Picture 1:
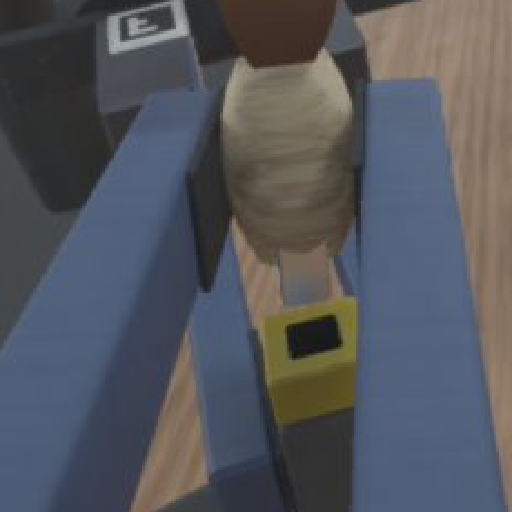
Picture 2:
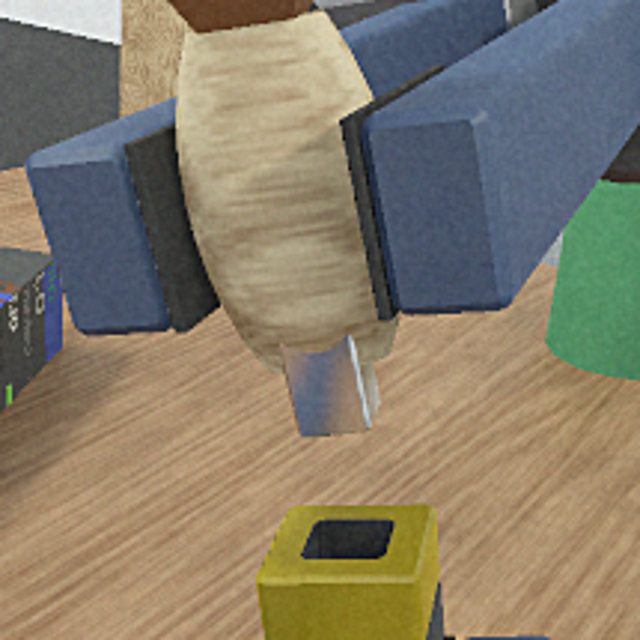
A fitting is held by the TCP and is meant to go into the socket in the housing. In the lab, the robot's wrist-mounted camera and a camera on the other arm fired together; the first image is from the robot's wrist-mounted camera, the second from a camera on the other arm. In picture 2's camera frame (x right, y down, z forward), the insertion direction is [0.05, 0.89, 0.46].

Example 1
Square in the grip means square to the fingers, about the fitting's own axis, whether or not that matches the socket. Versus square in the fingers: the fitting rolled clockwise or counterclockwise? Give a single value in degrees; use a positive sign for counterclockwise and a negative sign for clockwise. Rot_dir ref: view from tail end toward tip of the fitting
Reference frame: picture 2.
11
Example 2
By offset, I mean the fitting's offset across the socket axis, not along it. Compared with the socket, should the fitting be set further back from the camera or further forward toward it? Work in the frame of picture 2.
Further forward
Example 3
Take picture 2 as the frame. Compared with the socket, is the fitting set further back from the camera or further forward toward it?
Further back
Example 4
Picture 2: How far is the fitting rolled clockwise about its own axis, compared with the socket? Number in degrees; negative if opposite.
-1
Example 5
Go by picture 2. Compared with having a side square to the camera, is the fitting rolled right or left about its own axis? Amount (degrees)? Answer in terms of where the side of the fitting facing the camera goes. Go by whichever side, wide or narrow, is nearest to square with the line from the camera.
Left, 14 deg
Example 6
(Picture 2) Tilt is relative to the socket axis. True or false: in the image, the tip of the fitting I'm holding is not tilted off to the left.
True
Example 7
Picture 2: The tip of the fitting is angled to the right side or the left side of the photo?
It is angled to the right side.
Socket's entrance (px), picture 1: (313, 336)
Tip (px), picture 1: (304, 290)
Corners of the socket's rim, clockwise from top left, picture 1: (285, 326), (335, 313), (343, 347), (289, 360)
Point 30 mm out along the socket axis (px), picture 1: (263, 110)
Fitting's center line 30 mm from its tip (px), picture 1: (280, 41)
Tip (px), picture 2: (341, 421)
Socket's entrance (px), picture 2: (349, 538)
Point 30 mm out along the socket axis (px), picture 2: (304, 136)
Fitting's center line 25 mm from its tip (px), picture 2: (266, 76)
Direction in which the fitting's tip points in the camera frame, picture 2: [0.15, 0.88, 0.45]
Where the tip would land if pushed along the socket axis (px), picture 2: (352, 521)
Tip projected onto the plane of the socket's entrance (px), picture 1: (318, 351)
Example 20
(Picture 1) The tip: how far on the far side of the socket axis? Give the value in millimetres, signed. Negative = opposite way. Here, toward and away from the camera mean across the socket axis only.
-2.9
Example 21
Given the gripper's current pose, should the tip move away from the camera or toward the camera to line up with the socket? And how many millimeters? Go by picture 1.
Away, 2.9 mm
